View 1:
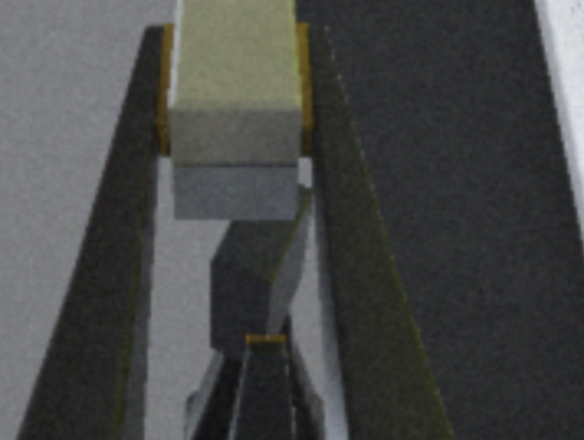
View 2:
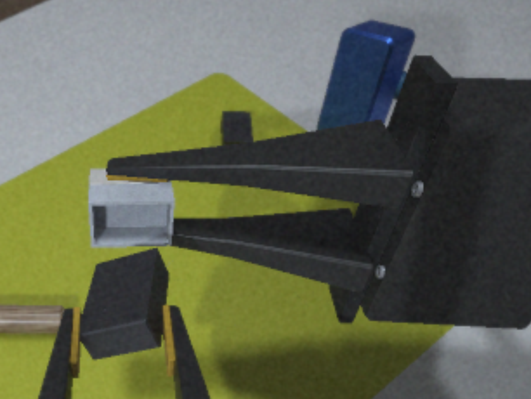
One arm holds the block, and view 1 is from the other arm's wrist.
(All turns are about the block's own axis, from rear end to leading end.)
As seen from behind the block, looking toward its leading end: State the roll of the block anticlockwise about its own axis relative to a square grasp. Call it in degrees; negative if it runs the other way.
+23
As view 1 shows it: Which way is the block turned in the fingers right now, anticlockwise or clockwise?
clockwise
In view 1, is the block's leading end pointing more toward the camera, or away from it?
toward
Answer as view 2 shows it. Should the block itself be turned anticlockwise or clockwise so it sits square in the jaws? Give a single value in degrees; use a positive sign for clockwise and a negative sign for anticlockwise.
+23
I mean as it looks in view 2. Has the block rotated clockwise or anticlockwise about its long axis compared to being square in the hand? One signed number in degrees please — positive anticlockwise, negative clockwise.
+23
